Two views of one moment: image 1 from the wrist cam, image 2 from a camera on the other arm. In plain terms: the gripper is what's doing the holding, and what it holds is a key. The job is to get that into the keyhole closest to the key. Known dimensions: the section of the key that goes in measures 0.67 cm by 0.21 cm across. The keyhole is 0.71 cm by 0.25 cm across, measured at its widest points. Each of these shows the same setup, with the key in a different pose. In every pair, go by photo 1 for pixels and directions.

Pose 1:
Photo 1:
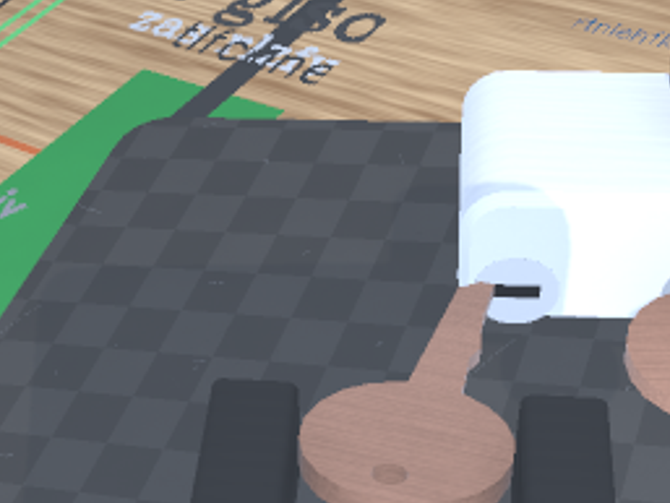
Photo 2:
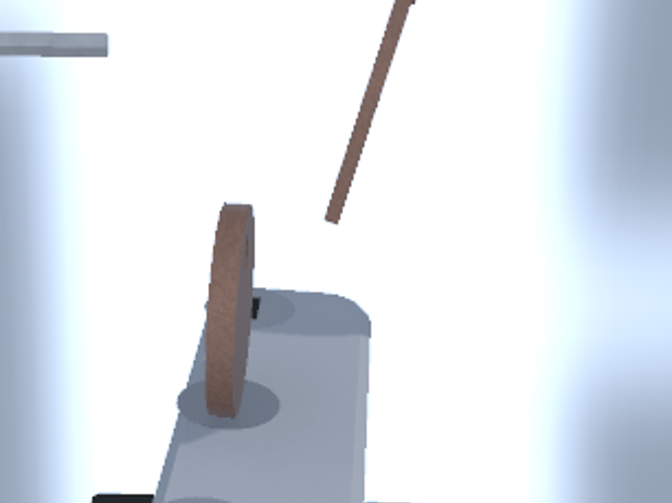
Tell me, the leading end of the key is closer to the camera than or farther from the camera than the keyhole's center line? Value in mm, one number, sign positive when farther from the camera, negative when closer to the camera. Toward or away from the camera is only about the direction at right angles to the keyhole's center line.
-11
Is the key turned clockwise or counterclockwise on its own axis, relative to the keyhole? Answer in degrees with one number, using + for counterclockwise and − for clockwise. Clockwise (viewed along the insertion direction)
-2
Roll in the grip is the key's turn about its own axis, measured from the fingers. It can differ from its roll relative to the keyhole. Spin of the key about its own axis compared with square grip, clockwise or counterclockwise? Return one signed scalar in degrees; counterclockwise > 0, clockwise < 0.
-2
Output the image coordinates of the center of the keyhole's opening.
[515, 291]

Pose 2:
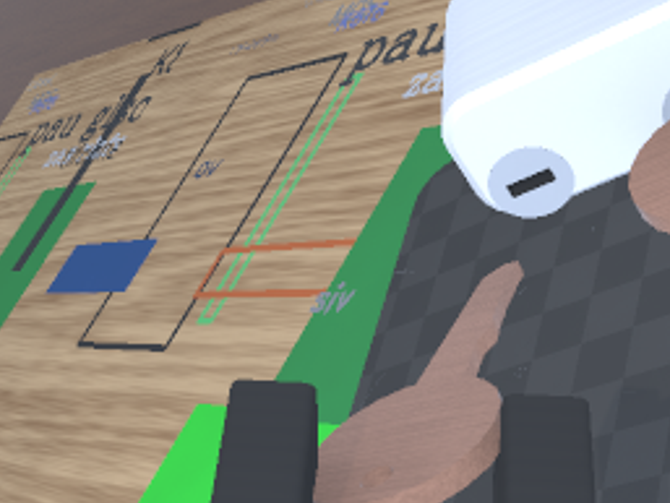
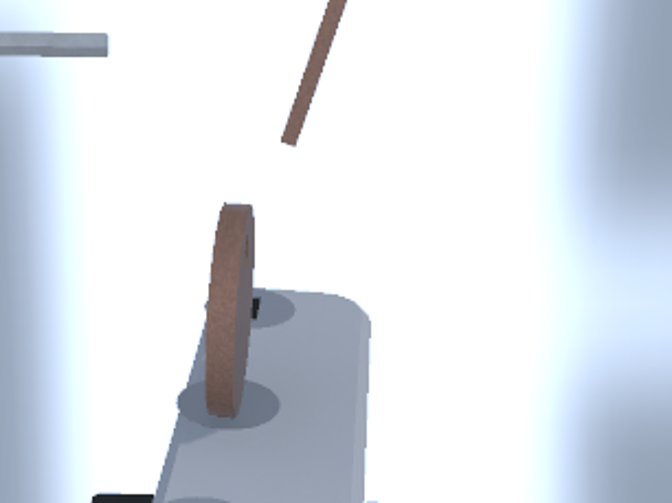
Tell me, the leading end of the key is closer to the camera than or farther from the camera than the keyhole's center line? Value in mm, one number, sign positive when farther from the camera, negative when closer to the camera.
-3
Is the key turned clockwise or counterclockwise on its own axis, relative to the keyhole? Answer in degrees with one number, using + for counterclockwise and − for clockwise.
-2
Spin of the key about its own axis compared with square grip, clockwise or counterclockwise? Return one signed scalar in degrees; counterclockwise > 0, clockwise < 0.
28
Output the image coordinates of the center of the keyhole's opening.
[531, 182]

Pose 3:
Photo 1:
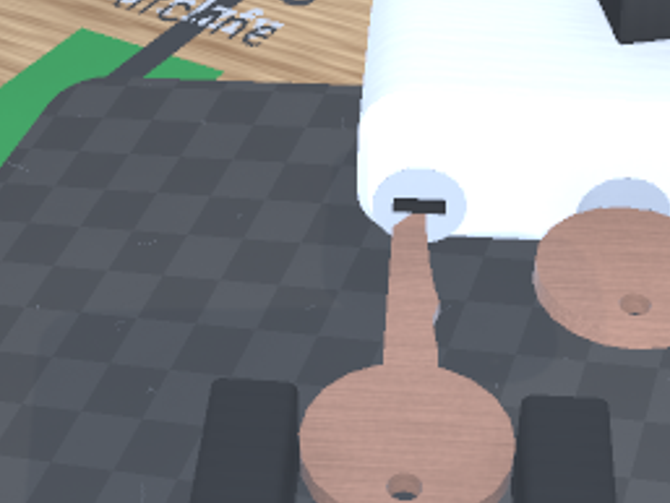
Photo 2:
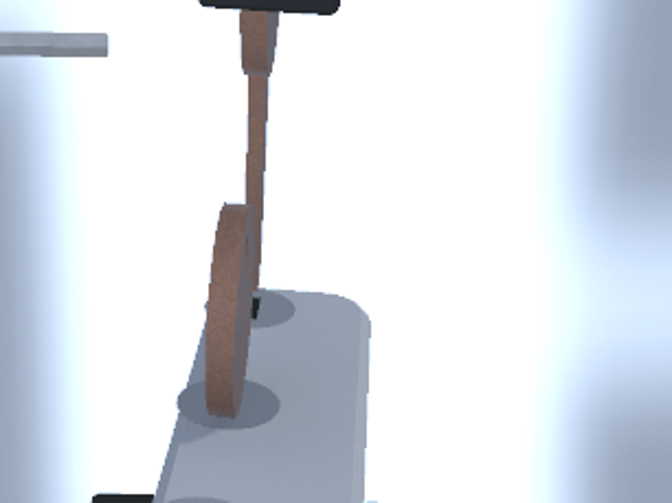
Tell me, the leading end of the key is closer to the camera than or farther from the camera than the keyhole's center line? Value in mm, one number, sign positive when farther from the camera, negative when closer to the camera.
0
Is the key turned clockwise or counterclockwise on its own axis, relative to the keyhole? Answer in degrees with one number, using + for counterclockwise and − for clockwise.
0
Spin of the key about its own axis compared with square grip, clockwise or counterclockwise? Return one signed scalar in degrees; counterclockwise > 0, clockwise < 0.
0
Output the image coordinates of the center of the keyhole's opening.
[419, 206]

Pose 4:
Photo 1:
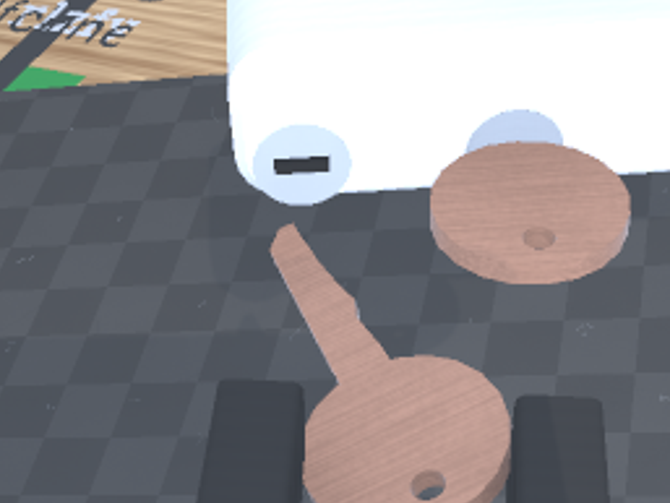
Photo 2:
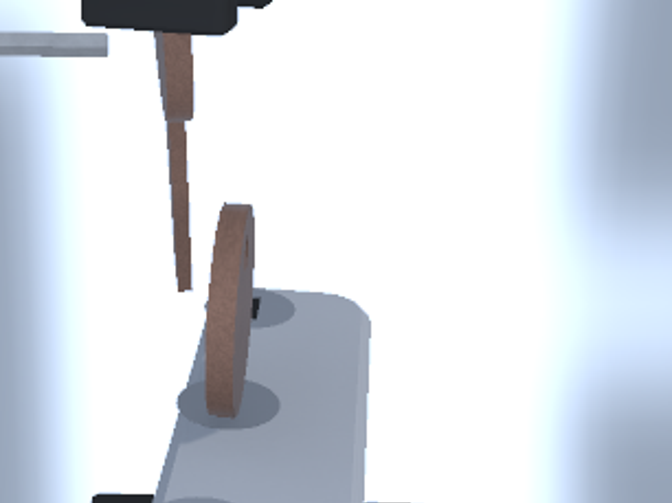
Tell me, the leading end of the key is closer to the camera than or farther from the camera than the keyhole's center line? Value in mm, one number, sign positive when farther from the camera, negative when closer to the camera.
10
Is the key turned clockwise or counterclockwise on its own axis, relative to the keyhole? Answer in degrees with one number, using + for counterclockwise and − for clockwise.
13
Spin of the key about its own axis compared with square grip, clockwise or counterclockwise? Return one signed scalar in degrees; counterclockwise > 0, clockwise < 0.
16
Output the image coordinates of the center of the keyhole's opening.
[302, 165]

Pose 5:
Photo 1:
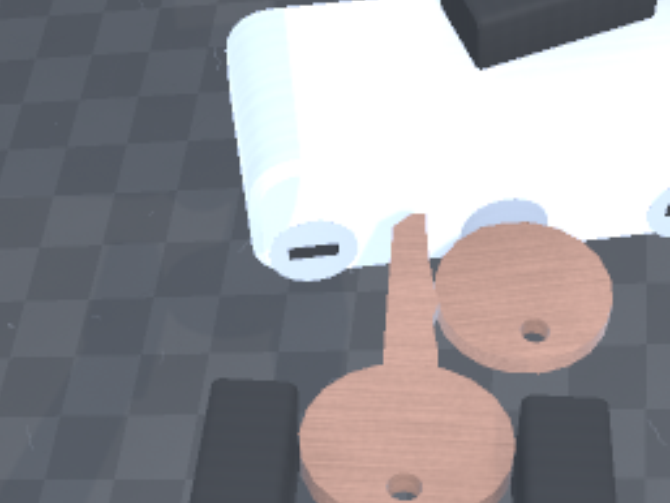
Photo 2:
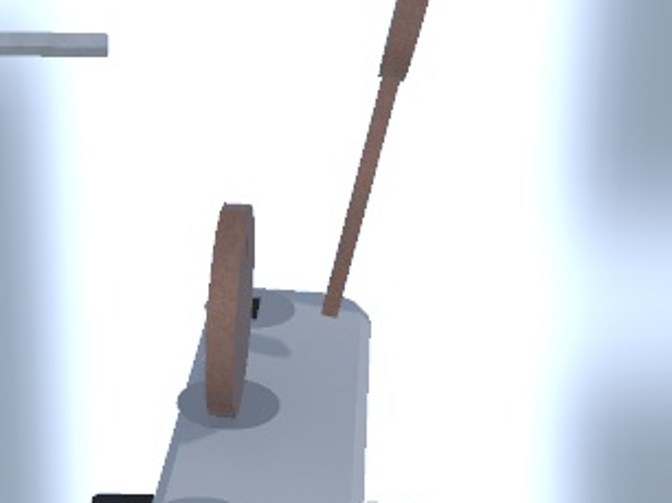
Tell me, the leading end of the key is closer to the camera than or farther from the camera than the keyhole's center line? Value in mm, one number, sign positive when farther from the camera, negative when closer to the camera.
-9
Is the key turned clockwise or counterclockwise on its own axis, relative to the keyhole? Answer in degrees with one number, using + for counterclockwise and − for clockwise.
-1
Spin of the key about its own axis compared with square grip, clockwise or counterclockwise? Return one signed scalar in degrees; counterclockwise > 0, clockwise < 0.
0
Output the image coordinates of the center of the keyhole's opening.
[313, 251]
